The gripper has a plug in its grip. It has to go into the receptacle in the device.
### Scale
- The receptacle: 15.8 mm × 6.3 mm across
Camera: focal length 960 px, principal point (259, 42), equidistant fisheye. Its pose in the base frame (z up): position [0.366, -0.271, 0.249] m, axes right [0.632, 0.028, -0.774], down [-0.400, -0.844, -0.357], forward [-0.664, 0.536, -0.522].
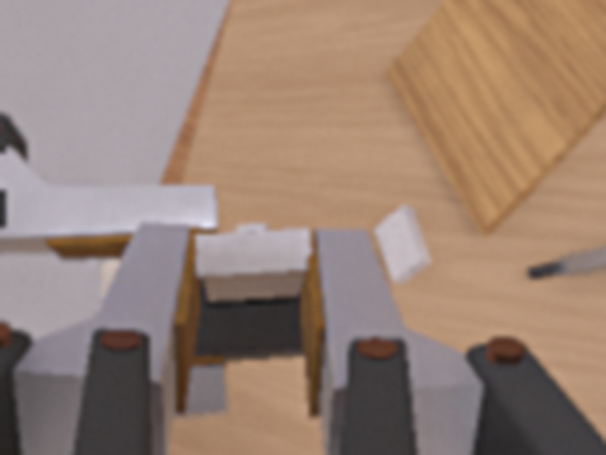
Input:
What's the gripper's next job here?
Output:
It's lined up and straight, so guide it straight in.
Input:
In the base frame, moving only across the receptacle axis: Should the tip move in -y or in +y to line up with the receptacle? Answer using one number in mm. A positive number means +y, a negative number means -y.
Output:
0
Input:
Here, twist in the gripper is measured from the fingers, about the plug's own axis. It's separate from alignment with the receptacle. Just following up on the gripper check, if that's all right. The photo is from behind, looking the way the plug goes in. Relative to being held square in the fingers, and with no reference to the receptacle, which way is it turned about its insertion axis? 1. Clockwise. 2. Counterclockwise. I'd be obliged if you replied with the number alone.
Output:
2
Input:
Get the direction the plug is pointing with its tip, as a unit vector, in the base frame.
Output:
[-0.78, 0.13, -0.61]
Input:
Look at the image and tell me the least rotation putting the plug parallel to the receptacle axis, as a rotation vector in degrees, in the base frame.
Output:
[0, 0, 0]
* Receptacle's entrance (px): (252, 286)
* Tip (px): (252, 282)
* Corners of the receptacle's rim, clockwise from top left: (205, 270), (297, 265), (300, 301), (207, 306)
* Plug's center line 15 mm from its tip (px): (253, 264)
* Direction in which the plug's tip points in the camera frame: [-0.01, 0.42, 0.91]
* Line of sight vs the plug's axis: 10 degrees
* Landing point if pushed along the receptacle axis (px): (252, 284)
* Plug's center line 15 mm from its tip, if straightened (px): (253, 264)
